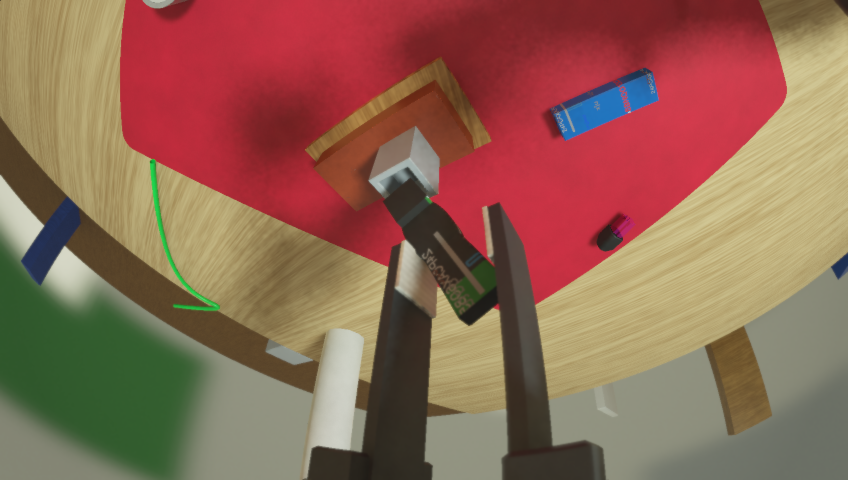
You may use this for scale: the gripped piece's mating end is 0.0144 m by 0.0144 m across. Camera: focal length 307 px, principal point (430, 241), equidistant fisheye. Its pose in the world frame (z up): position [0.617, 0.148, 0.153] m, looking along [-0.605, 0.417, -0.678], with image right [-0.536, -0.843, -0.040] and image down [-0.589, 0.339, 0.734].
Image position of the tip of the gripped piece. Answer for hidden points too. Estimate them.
(405, 199)
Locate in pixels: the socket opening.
(403, 187)
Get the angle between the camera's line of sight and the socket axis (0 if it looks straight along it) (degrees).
38 deg
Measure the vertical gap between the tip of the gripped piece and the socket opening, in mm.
5.6 mm
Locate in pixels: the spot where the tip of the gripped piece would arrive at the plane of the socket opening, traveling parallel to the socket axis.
(406, 191)
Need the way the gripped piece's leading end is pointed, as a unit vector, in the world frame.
[0.15, 0.46, -0.88]
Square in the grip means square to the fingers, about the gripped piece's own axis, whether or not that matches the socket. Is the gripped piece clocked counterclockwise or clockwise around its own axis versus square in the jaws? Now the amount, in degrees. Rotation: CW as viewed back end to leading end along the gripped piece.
Clockwise, 4 deg
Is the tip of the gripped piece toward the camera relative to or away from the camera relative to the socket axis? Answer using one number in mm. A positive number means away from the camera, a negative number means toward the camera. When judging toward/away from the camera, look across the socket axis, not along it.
1.5
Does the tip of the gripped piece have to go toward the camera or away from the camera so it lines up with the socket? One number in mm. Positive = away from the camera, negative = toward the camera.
-1.5
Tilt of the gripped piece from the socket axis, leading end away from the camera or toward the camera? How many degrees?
Away, 13 deg
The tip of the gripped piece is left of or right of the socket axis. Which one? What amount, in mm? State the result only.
Right, 1.7 mm
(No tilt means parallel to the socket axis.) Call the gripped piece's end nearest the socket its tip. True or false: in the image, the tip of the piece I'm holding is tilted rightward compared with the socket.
False
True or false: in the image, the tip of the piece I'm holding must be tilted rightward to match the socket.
True
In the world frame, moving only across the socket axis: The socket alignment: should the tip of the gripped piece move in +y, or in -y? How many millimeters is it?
+y, 0.2 mm
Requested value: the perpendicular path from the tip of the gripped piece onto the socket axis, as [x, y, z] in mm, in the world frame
[2.3, 0.2, 0.0]
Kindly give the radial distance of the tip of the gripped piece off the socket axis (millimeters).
2.3 mm
